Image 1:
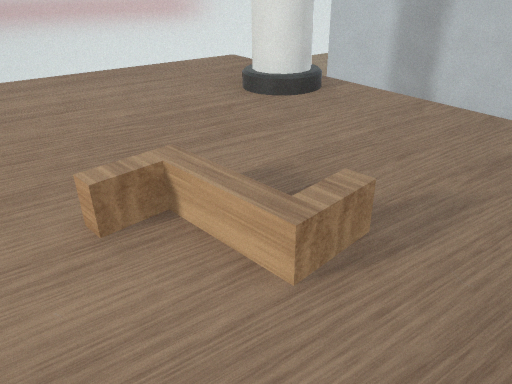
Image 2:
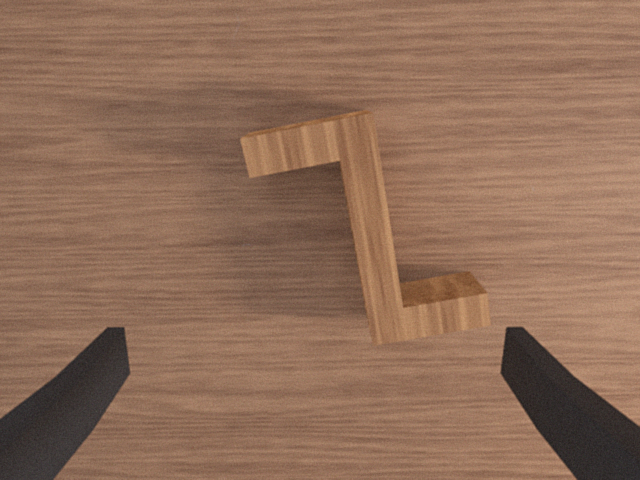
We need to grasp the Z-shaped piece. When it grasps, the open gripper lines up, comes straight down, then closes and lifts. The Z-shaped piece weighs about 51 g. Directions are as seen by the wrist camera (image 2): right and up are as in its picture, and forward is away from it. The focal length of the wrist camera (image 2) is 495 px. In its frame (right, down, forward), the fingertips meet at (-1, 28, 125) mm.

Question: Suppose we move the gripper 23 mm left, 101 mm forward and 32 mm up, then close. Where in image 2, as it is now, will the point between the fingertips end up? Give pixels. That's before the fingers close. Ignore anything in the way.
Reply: (268, 231)

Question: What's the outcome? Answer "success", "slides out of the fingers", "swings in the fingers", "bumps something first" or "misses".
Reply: bumps something first
